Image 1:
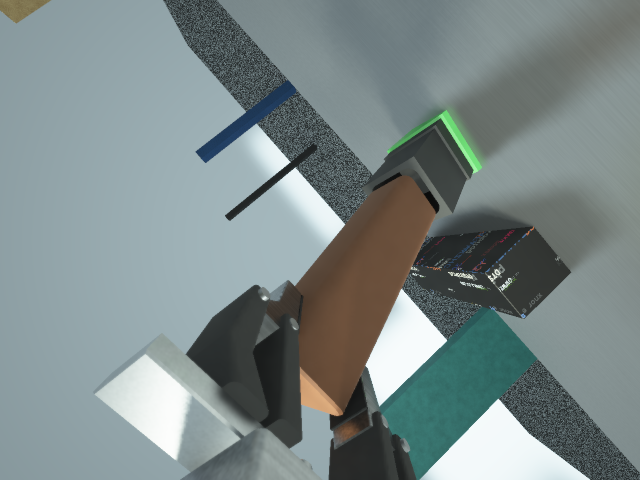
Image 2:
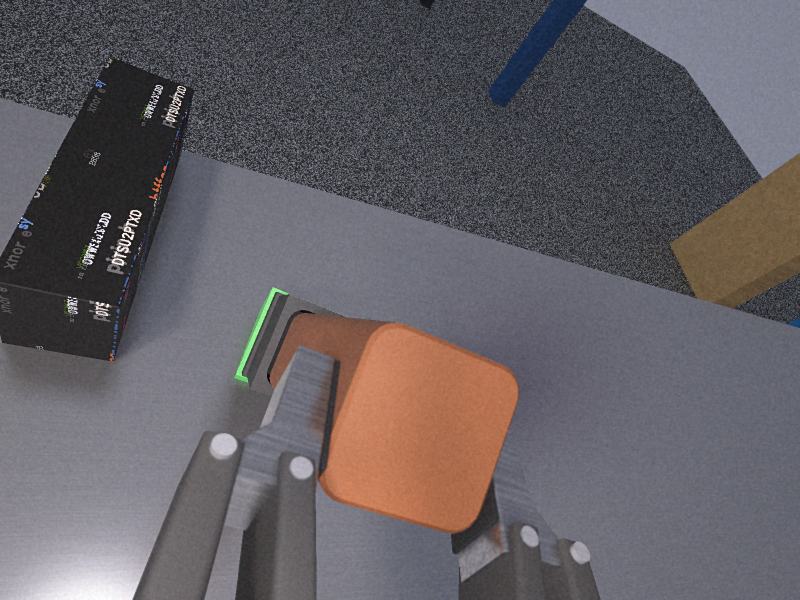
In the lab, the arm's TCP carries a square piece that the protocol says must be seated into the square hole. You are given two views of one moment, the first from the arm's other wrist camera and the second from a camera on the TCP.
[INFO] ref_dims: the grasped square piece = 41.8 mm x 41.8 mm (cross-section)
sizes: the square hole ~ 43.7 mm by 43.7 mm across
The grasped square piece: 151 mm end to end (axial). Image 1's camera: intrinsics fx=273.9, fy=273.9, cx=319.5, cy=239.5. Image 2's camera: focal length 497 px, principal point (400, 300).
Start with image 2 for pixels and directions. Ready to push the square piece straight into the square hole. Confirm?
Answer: Yes. It's lined up and straight, so push it straight in.
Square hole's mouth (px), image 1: (404, 199)
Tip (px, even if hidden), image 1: (401, 205)
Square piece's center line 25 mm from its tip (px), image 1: (389, 222)
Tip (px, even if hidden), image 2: (319, 361)
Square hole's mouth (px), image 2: (317, 358)
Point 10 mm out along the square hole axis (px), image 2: (320, 360)
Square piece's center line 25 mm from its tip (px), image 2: (328, 366)
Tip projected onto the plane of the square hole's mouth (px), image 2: (316, 359)
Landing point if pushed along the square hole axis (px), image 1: (404, 199)
